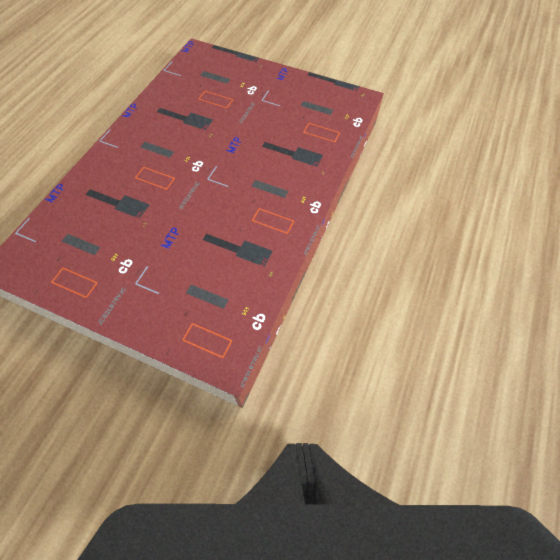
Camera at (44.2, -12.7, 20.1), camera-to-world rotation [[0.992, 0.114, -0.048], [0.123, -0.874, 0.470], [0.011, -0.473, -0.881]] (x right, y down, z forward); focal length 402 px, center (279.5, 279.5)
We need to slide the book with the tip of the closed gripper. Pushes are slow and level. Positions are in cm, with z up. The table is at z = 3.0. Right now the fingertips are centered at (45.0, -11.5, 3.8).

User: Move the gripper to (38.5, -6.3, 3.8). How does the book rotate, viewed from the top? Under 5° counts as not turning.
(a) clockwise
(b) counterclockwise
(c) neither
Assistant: a
